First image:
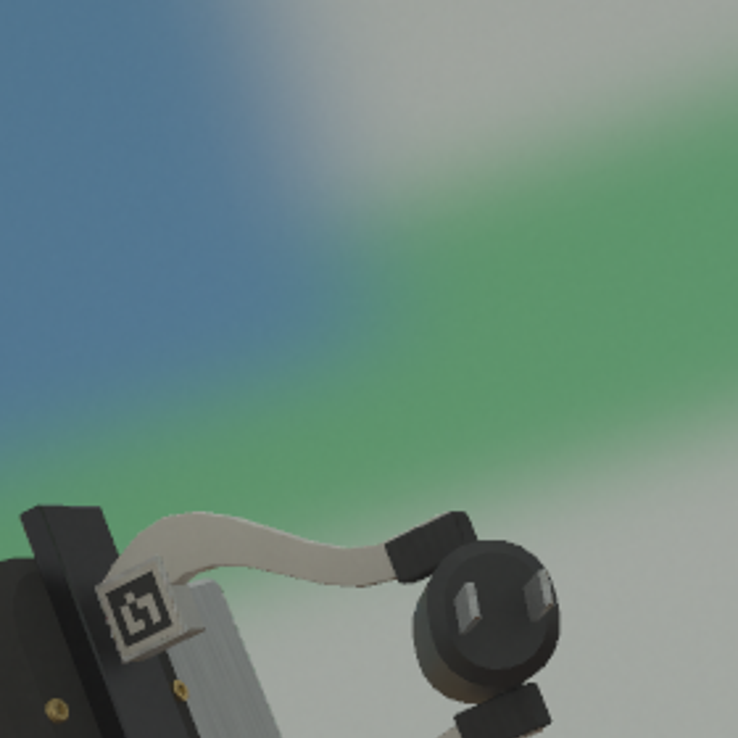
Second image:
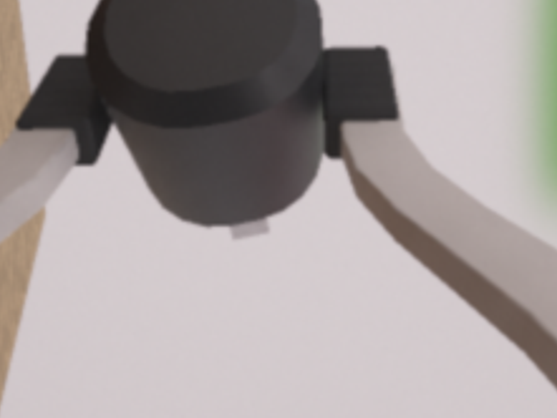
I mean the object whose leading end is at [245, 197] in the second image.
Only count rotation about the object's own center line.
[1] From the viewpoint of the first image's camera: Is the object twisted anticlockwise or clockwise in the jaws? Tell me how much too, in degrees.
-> 10.9 deg clockwise
